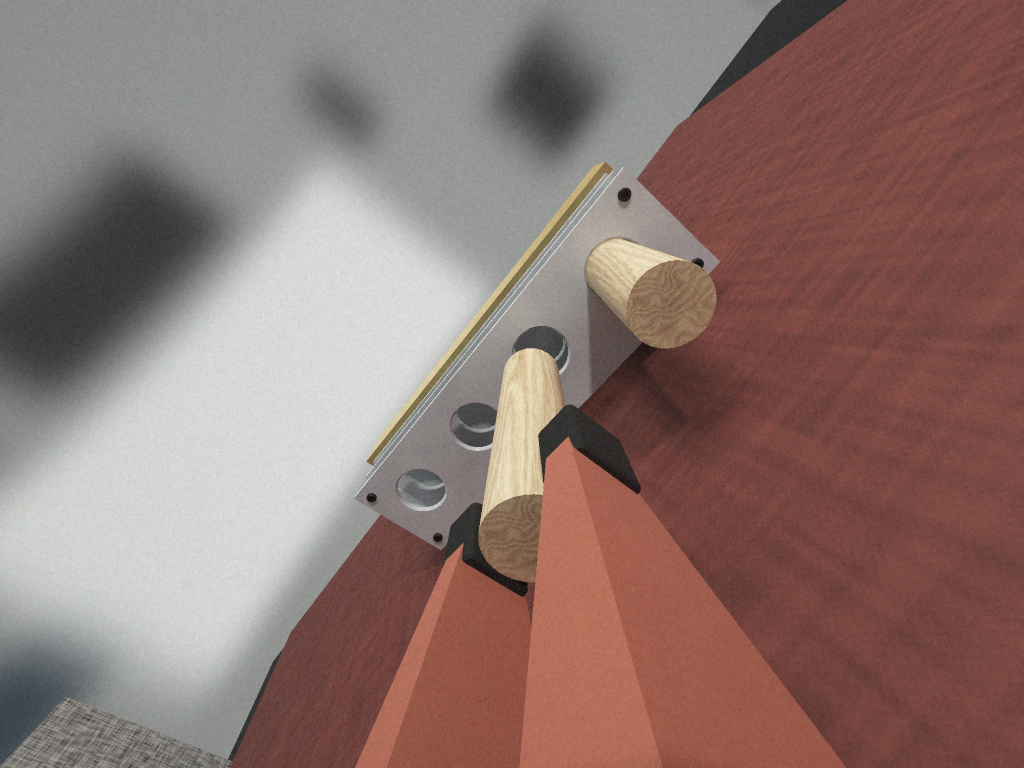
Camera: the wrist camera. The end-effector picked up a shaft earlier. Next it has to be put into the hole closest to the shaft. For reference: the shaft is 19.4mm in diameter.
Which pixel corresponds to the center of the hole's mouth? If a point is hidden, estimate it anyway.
[541, 354]
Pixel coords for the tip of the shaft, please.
[531, 374]
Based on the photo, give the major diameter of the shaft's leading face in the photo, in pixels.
56 px
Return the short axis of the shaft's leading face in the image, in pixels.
51 px
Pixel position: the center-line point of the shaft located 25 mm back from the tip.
[531, 405]
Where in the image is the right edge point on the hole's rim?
[568, 350]
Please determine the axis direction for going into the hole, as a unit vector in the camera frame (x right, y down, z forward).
[0.00, -0.39, 0.92]
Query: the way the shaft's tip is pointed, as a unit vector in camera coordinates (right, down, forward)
[0.04, -0.38, 0.93]
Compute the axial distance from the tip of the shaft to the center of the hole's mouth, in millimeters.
7.8 mm
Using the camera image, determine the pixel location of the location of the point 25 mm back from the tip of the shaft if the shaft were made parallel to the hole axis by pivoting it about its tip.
[534, 406]
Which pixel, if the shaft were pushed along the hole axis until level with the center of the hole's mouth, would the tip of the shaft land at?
[530, 367]
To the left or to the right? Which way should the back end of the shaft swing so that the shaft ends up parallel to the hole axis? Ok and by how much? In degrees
Right, 1.9°
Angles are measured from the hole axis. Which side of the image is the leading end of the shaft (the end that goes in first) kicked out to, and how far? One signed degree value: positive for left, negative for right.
-1.9°
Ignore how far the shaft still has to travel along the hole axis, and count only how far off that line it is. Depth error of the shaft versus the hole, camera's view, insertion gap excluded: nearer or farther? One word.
farther
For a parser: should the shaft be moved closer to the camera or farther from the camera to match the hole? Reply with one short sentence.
It should be moved closer to the camera.
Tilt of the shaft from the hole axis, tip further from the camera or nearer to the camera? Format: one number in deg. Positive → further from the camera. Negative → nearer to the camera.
1.2
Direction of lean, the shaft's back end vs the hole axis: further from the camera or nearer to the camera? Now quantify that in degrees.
Nearer, 1.2°
